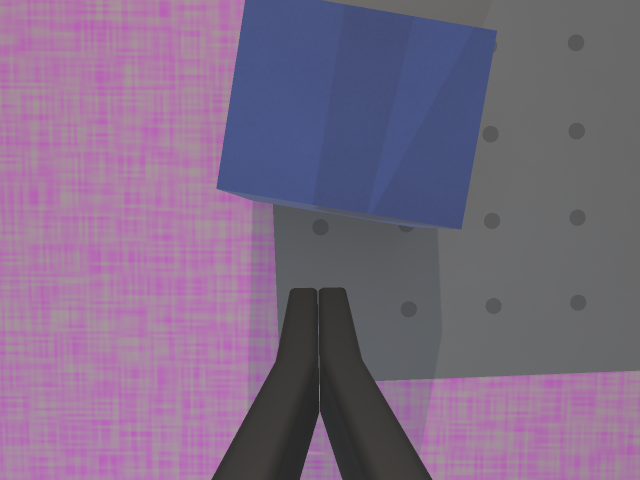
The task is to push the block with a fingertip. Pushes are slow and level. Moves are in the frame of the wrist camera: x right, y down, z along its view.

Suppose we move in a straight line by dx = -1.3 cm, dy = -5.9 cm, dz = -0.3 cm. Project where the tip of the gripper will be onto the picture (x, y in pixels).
[273, 117]

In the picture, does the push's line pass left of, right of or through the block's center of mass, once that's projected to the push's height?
Left of it

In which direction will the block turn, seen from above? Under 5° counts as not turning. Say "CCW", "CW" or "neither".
CW
